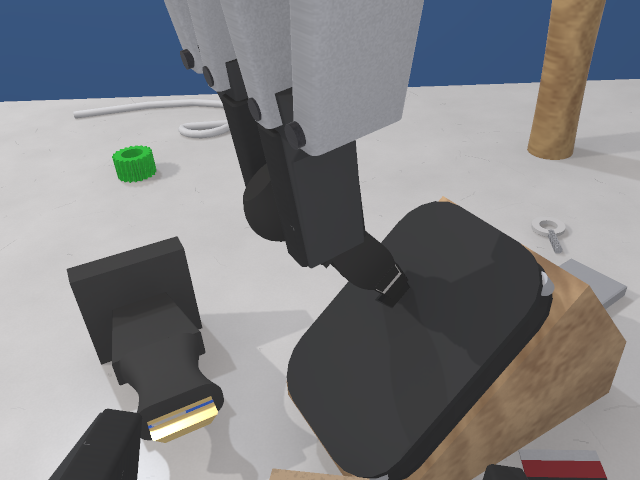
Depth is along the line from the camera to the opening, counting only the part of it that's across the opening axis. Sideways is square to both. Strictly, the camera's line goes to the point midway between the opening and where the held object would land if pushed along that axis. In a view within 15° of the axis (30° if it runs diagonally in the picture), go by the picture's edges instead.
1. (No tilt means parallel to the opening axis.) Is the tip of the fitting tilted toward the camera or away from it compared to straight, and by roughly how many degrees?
Away from the camera, 7°
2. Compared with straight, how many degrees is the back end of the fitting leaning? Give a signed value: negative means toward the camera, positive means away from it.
-7°
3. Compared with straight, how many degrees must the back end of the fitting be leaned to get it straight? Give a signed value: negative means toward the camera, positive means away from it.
+7°
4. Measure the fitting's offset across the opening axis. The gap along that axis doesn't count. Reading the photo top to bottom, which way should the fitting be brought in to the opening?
Toward the bottom
